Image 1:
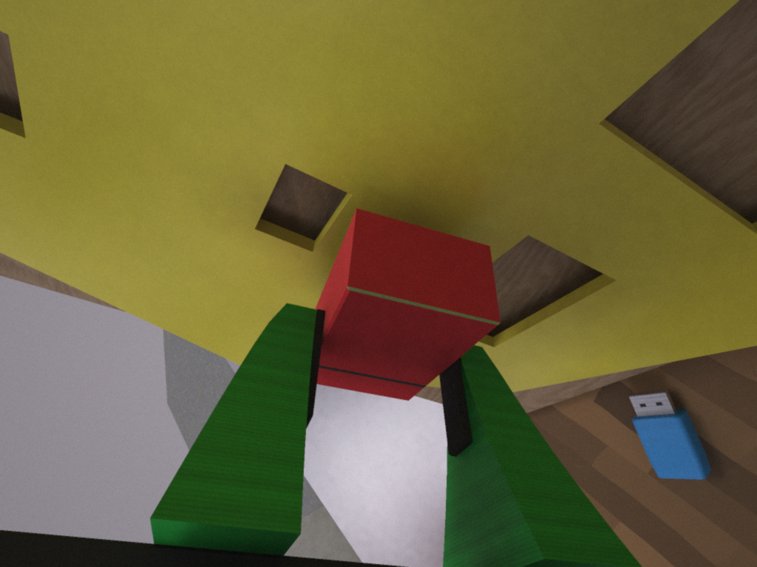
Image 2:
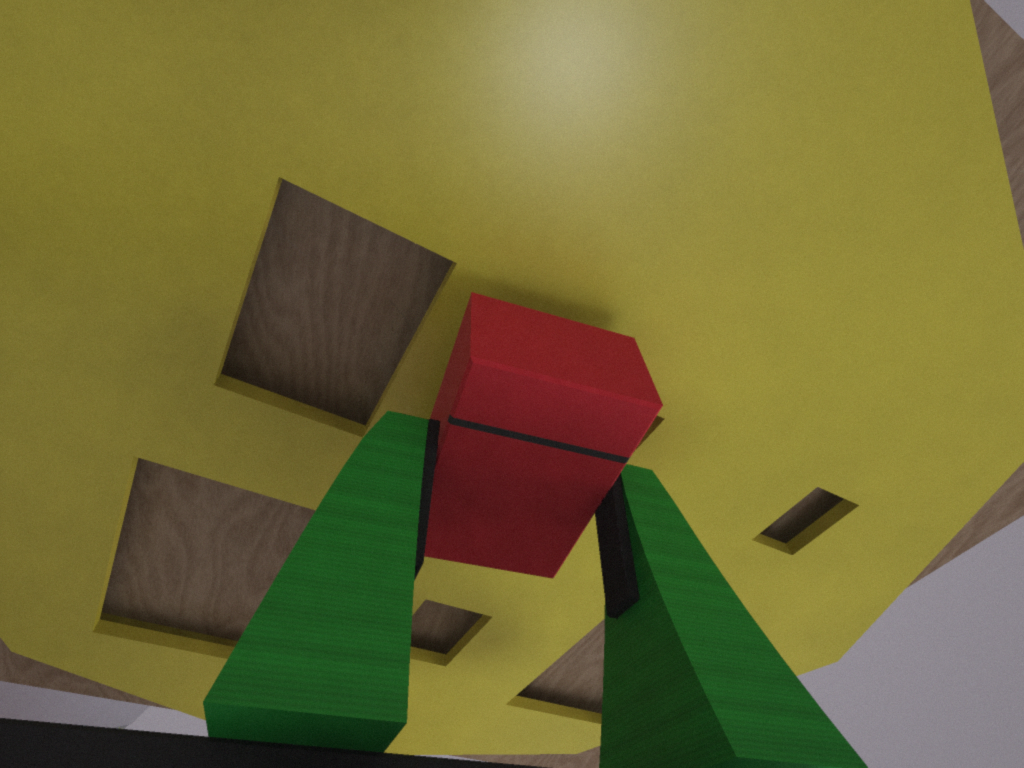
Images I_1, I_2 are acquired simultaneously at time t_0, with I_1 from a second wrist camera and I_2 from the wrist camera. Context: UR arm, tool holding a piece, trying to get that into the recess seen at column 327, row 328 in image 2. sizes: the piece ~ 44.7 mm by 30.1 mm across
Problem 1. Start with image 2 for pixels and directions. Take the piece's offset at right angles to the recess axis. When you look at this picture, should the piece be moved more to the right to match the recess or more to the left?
left

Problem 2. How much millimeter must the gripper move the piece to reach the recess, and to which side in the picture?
36.5 mm to the left

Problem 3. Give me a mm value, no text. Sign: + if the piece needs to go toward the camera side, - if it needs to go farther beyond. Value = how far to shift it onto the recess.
8.9

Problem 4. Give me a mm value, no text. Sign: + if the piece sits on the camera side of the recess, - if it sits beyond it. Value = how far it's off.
-8.9

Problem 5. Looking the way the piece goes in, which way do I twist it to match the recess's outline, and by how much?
Clockwise, 11°
